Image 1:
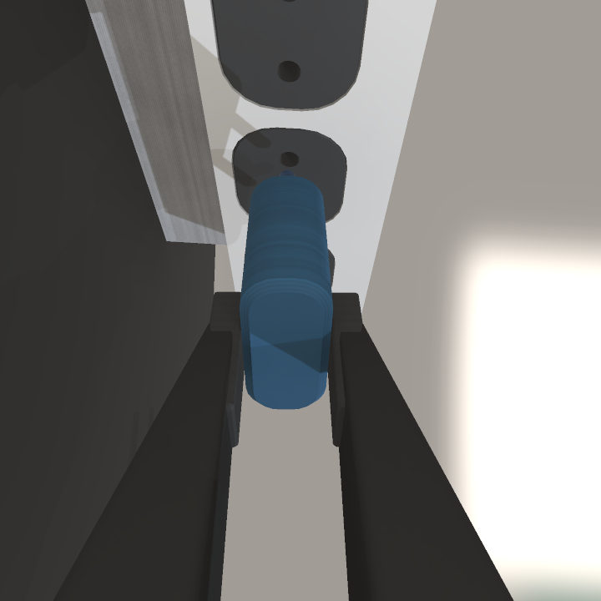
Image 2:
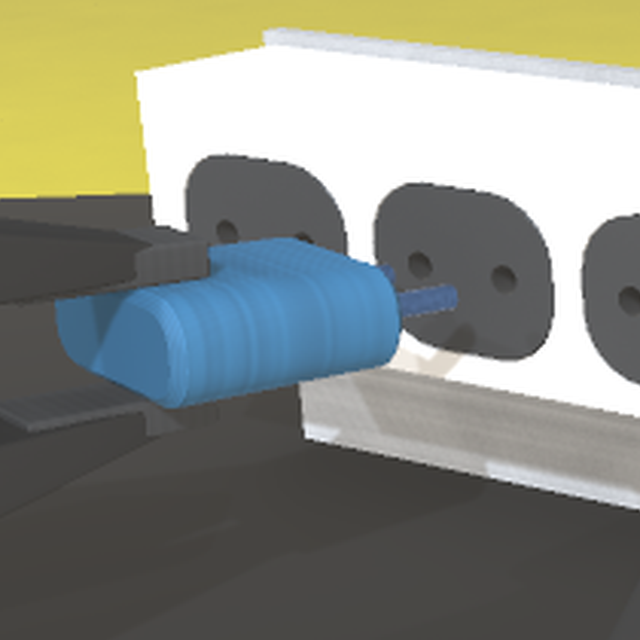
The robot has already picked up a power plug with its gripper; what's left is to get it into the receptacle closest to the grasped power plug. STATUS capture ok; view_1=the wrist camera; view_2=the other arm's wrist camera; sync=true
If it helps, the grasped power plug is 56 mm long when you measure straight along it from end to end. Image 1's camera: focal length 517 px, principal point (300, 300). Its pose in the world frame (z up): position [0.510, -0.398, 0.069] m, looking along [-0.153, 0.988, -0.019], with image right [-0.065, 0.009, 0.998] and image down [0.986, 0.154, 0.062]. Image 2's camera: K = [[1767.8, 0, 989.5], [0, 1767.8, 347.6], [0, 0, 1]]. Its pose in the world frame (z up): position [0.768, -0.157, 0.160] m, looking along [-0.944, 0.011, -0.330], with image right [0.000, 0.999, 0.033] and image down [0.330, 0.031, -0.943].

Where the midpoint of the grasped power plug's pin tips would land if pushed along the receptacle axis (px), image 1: (289, 180)
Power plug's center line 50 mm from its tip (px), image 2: (150, 330)
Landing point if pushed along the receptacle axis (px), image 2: (456, 271)

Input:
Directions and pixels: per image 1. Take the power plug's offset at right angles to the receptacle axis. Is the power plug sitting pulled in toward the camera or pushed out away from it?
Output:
Pulled in toward the camera, 1.2 mm.

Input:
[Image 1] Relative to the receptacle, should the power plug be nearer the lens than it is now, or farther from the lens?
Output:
Farther

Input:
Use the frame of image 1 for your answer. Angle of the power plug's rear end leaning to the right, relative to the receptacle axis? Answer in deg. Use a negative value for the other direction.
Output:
3

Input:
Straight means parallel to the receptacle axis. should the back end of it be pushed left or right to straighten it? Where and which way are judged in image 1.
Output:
left
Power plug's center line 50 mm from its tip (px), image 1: (286, 334)

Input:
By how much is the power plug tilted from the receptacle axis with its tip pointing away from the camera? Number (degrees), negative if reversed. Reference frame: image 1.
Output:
17
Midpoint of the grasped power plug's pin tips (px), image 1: (287, 206)
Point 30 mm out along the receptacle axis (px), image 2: (349, 317)
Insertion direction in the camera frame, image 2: [0.38, -0.29, 0.88]
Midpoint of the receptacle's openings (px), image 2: (461, 272)
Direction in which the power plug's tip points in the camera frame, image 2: [0.62, -0.17, 0.77]
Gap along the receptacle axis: 9.9 mm
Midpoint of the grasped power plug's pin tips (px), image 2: (421, 285)
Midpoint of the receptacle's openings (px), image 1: (289, 183)

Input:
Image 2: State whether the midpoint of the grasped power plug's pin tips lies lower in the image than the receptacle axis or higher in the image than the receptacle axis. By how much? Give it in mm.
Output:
Higher, 0.6 mm
